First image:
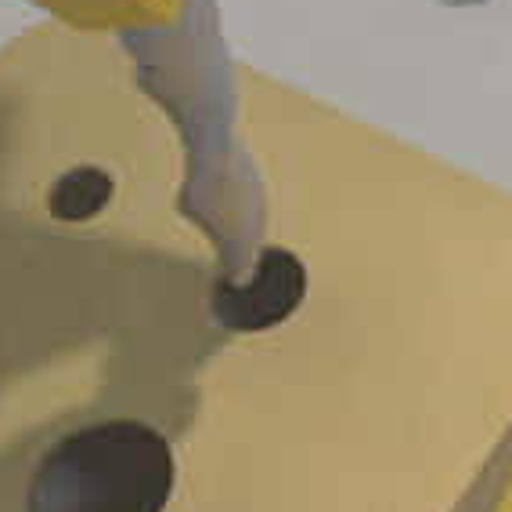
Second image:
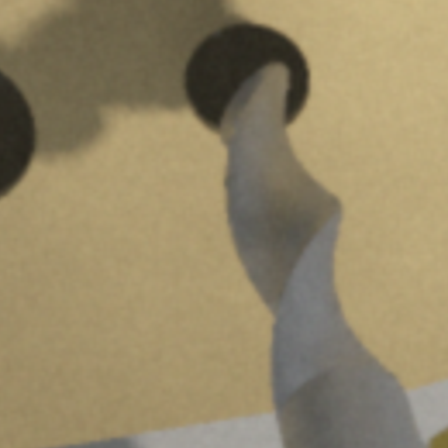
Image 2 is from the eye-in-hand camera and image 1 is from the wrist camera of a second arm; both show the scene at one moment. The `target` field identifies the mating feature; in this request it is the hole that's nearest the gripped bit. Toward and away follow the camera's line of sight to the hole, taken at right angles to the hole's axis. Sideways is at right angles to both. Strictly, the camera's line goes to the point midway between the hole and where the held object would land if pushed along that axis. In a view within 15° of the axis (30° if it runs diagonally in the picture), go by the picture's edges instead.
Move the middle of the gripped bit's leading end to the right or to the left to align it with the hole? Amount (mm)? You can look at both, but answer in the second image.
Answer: left, 0.4 mm
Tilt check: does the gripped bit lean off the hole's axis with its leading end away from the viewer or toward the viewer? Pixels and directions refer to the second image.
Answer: toward
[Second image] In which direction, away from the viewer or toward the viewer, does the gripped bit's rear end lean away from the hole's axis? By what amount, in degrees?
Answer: away, 6°
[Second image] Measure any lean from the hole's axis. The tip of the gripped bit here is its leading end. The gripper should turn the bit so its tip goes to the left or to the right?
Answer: So the tip goes to the right.
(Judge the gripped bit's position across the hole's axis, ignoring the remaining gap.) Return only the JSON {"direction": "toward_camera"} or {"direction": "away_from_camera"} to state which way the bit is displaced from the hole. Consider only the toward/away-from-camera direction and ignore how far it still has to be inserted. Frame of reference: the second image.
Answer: {"direction": "toward_camera"}
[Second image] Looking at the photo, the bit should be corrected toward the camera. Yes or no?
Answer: No
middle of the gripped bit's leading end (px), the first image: (235, 252)
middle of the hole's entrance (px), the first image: (258, 287)
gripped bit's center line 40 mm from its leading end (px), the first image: (175, 48)
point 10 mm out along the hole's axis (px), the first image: (233, 248)
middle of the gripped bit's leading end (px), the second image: (253, 106)
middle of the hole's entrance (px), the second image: (247, 83)
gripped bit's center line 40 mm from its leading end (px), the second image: (335, 387)
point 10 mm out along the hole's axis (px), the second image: (251, 132)
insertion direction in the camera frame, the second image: [-0.07, -0.60, 0.80]
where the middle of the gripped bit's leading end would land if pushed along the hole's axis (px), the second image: (250, 71)
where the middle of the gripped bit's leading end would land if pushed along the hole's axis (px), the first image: (253, 280)
